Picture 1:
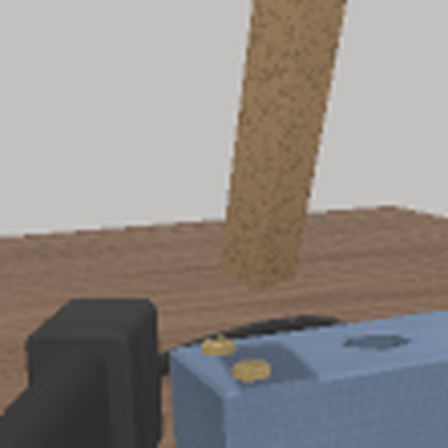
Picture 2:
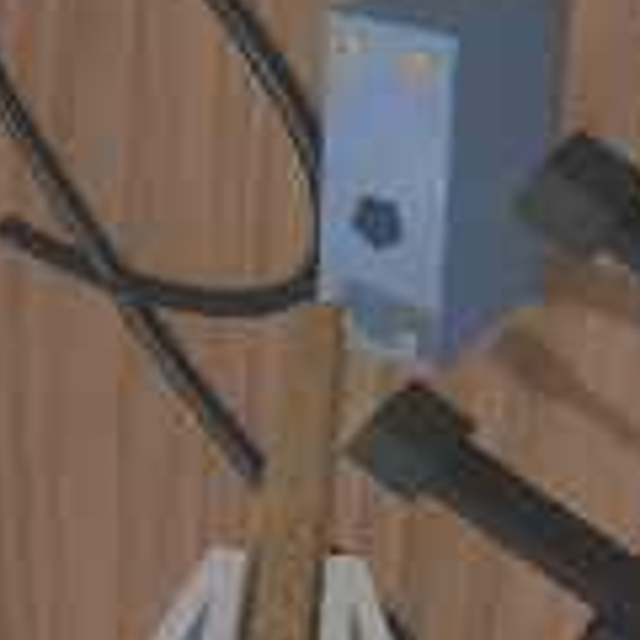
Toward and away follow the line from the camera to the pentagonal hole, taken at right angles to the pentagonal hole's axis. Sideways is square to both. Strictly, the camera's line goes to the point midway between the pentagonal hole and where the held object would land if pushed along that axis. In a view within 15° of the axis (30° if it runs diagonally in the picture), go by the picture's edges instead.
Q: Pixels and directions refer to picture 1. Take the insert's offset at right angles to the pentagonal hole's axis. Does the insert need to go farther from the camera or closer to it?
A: Farther from the camera, by 3 mm.
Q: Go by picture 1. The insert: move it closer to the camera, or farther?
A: Farther
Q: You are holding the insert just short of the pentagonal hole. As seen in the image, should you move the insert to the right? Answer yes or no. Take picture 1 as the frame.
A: Yes
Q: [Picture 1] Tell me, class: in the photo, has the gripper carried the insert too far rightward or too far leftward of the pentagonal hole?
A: It has carried it too far leftward.
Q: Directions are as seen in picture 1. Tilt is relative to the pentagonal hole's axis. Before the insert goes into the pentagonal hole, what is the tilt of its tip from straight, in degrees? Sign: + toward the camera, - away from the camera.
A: -28°
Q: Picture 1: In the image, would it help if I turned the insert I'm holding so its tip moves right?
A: Yes
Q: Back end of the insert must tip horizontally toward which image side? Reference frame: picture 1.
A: Left
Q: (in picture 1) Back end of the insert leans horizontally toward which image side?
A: Right
